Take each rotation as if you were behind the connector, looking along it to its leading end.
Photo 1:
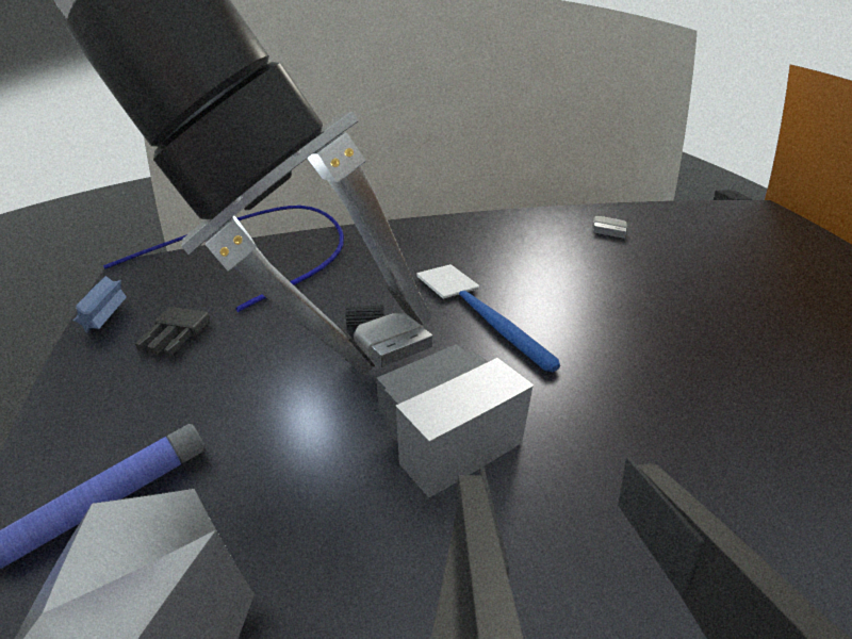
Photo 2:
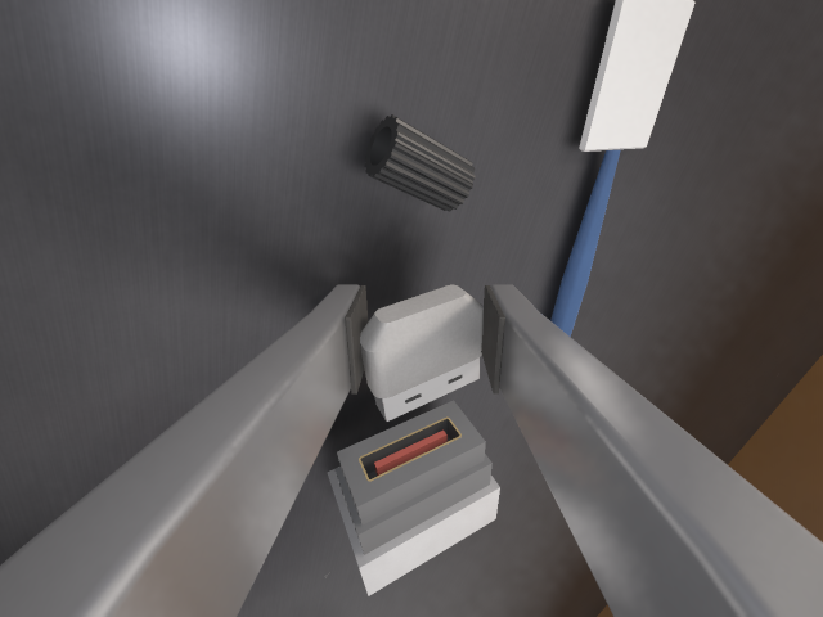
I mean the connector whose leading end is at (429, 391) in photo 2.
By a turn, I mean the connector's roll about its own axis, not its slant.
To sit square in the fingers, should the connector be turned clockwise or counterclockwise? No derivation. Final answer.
clockwise
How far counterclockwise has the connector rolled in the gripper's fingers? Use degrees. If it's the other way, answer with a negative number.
29
